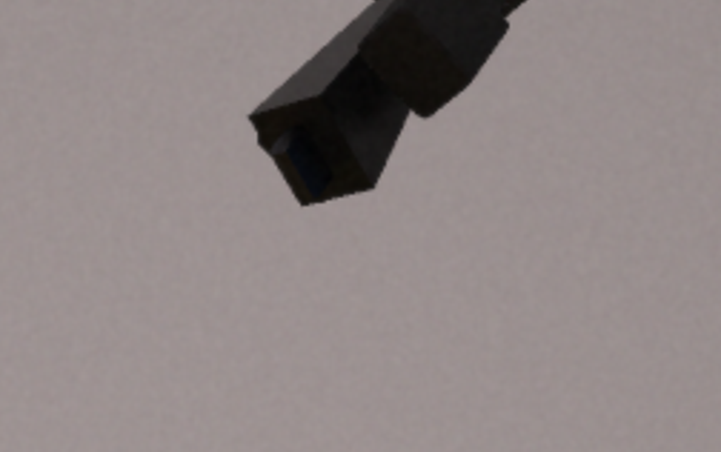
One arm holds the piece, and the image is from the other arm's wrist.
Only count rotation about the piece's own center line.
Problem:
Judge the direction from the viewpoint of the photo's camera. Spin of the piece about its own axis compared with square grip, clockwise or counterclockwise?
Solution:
Clockwise
